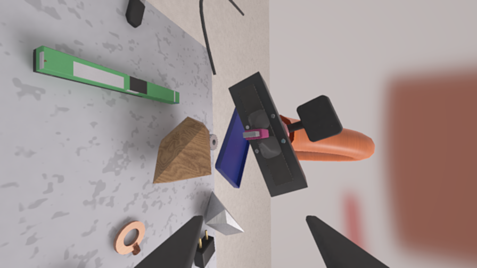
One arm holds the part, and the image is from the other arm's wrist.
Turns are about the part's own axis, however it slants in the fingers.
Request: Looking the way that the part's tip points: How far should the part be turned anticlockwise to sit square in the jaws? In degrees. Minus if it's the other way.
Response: -16
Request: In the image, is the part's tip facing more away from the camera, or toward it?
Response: Toward
